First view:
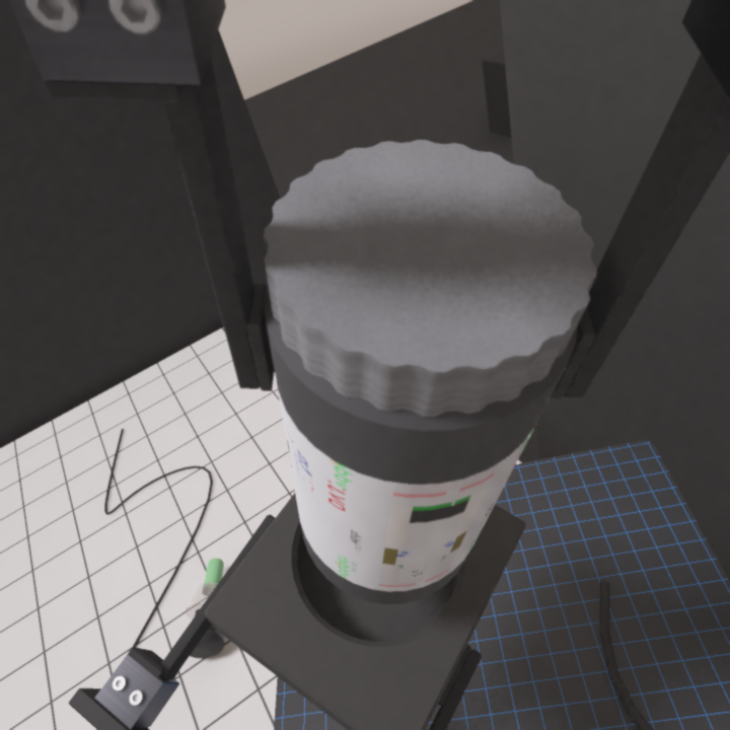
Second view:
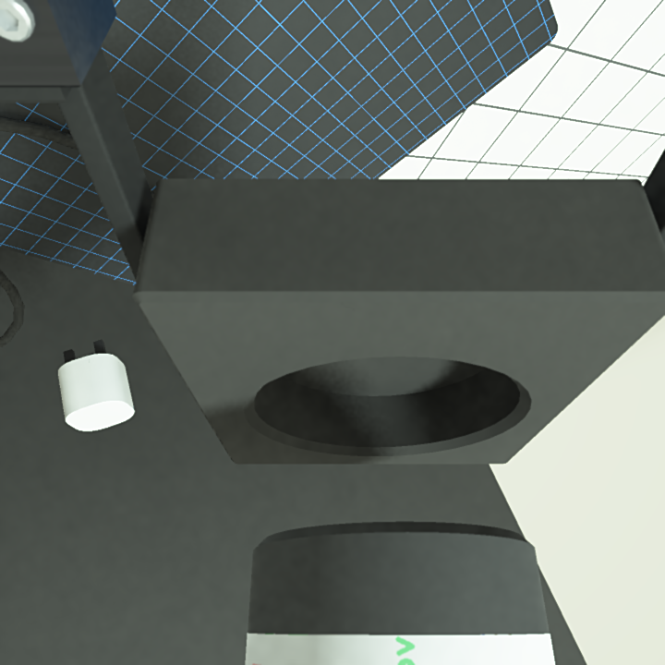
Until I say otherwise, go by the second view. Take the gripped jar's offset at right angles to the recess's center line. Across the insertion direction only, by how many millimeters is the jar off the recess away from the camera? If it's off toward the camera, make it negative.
+4.0 mm

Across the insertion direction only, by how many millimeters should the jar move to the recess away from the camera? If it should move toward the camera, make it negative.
-4.0 mm

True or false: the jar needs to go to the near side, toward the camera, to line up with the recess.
True
